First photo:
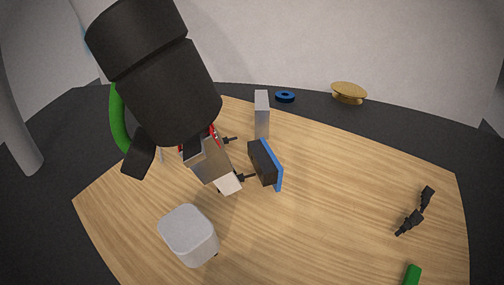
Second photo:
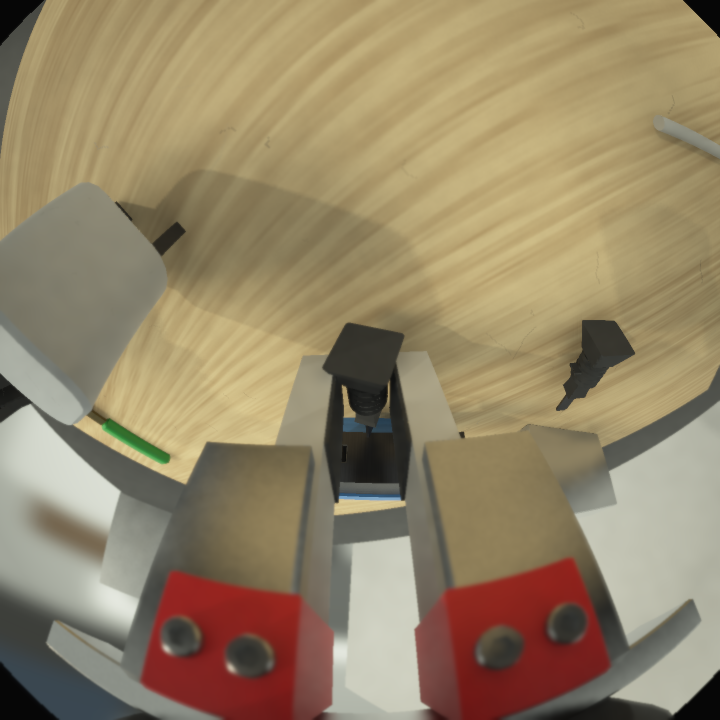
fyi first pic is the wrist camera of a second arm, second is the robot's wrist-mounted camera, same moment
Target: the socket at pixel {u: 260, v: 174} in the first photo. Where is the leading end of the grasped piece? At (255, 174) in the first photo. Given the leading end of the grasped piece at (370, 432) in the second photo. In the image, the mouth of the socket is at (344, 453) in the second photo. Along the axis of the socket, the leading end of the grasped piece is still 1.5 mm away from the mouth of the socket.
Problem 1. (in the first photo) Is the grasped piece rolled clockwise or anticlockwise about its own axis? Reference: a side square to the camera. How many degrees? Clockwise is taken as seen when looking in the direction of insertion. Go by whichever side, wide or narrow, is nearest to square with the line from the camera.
Can't tell exactly from this view: somewhere between 29° clockwise and 60° anticlockwise. I'd look again from closer, or from another side.

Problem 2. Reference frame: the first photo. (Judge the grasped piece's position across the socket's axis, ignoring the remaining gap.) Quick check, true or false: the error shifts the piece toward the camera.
False

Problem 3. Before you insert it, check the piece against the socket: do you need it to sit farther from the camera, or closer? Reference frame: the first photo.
Closer

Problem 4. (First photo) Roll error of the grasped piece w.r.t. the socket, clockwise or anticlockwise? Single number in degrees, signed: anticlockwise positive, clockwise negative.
-17

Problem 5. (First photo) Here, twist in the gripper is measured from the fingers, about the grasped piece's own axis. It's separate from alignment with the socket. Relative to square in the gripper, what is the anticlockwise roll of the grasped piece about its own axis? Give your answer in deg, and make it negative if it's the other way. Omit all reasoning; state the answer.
-20
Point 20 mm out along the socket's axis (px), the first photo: (242, 179)
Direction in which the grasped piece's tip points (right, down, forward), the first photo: [0.94, -0.20, 0.26]
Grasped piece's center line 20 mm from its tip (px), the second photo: (368, 404)
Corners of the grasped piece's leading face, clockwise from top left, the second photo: (371, 426), (373, 427), (369, 437), (367, 437)
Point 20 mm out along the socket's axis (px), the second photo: (338, 428)
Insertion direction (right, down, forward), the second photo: [0.03, 0.67, 0.75]
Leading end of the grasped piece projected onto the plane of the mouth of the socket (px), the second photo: (370, 434)
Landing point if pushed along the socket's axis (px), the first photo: (257, 173)

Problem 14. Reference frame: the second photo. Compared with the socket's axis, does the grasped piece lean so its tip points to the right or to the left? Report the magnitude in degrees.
1° right

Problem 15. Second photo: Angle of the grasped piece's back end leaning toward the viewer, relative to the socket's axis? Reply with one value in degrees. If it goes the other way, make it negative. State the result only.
1
